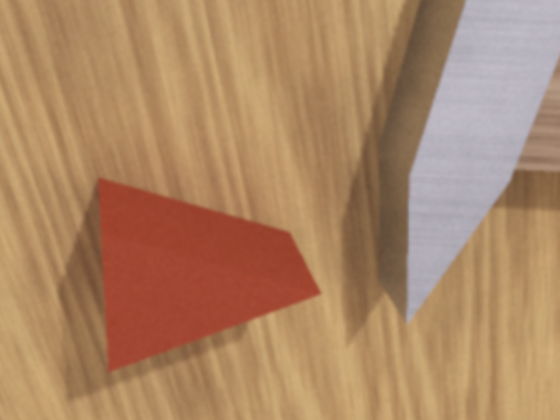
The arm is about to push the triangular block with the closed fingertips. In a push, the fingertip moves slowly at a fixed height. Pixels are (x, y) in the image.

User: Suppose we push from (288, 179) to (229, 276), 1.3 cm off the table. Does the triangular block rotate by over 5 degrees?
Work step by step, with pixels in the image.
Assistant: In the image, it goes mostly down.
The center of mass is at (169, 269). Projected to the push's height, it's at (167, 257).
The push's line passes right of the center of mass.
Pushing down, right of the center of mass, turns it clockwise.
Answer: Yes
